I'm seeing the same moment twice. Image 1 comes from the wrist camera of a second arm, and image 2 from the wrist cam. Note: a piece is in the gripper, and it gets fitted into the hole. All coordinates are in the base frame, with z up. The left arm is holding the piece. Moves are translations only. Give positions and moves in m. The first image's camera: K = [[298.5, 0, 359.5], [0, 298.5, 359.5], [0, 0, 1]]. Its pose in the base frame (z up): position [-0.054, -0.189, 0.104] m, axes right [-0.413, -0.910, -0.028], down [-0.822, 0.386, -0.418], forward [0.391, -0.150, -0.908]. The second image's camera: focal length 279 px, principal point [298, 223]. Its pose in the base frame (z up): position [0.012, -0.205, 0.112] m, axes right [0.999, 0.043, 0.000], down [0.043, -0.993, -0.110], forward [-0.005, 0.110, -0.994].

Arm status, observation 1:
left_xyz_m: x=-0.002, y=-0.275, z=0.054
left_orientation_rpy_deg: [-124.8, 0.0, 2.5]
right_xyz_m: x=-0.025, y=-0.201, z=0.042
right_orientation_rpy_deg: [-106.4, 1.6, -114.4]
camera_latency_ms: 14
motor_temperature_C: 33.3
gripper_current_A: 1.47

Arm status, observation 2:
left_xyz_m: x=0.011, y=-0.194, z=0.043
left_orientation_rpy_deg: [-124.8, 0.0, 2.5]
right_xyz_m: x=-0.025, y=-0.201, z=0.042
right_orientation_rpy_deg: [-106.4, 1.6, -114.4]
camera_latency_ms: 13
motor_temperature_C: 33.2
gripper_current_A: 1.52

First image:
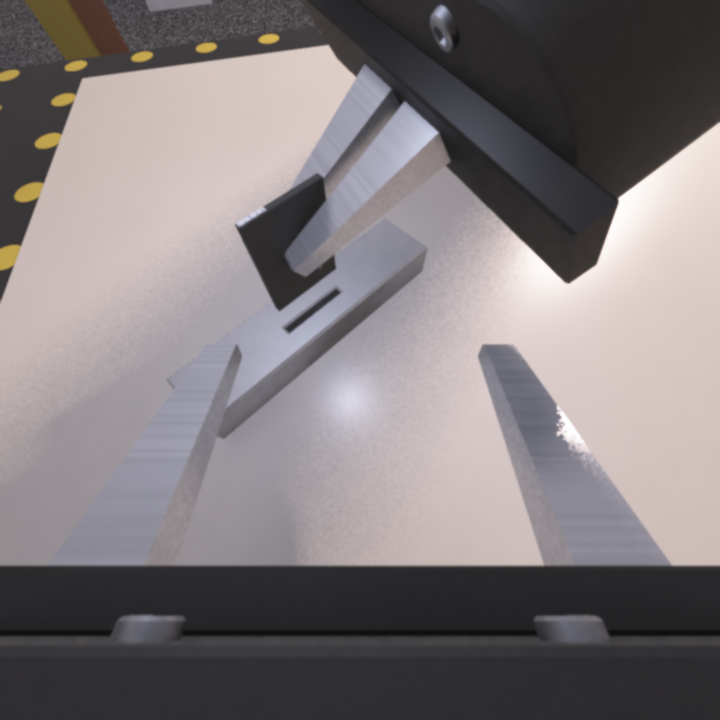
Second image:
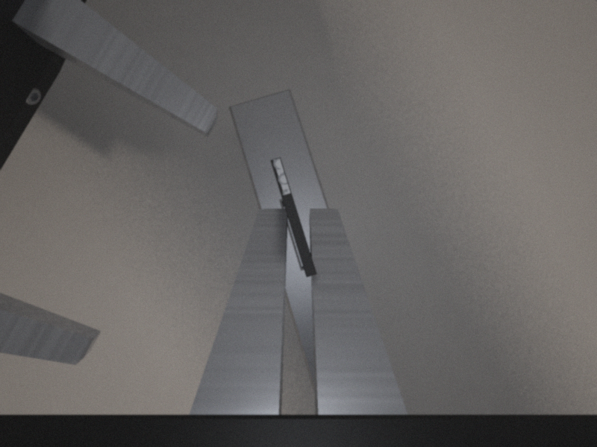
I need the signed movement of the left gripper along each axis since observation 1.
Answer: x=0.013, y=0.081, z=-0.011
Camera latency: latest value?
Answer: 13 ms
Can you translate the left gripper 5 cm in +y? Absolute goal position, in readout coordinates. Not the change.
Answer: x=0.011, y=-0.144, z=0.043
